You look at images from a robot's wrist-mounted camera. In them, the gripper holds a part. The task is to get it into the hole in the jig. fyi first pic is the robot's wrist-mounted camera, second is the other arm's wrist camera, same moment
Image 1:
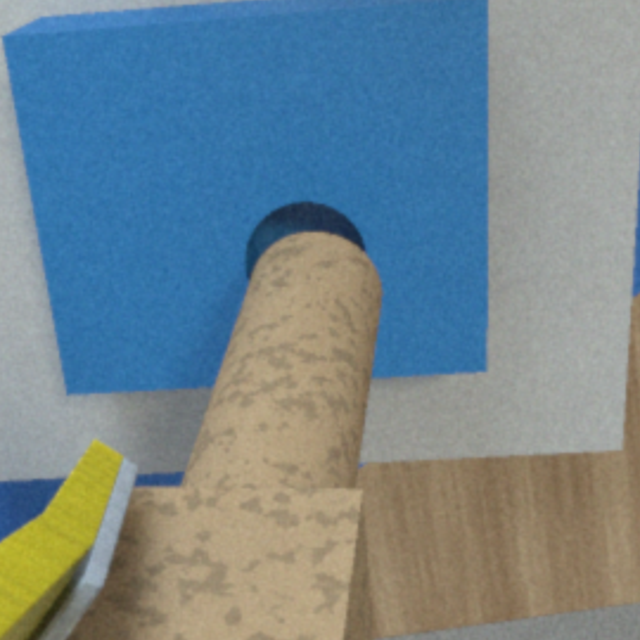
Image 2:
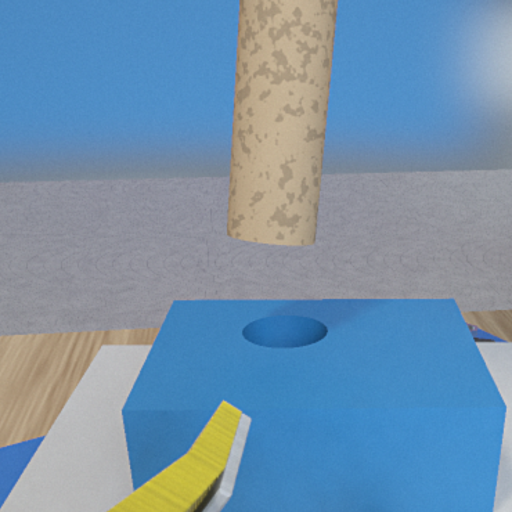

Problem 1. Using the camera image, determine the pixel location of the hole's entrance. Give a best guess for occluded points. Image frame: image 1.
[305, 262]

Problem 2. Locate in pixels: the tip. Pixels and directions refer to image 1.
[316, 292]

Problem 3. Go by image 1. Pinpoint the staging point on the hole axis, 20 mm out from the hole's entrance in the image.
[303, 290]

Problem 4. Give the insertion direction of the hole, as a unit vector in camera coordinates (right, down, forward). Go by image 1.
[0.05, -0.46, 0.89]

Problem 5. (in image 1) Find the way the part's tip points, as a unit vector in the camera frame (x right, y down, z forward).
[0.14, -0.59, 0.79]

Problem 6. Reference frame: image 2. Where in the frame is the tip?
[271, 238]

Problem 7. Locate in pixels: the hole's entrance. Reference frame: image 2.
[285, 330]

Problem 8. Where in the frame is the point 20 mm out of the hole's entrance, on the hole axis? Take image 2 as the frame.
[283, 273]

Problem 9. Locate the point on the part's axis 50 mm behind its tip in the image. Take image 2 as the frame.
[284, 63]

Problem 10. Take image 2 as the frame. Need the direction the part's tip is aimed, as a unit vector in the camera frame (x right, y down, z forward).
[-0.11, 0.94, 0.33]

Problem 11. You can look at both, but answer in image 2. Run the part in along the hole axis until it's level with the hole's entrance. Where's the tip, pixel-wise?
[274, 335]

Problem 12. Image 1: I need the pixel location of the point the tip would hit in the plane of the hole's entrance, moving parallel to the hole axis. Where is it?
[319, 246]

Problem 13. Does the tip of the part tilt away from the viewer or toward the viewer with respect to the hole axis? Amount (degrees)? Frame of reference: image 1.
toward, 10°

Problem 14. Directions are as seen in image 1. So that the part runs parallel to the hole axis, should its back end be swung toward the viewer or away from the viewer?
toward

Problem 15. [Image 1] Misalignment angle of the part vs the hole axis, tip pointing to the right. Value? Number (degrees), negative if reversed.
+5

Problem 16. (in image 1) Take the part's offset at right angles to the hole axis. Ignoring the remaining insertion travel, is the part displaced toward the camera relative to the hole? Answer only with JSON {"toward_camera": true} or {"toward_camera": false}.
{"toward_camera": true}

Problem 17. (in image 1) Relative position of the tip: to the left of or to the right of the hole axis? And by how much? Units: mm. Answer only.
right, 2.8 mm

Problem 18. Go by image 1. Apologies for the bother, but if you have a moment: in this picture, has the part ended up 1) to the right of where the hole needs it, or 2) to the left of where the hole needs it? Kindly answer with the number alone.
1

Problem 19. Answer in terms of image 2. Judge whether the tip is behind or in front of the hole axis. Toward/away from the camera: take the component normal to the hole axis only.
in front

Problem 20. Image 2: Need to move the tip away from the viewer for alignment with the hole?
yes
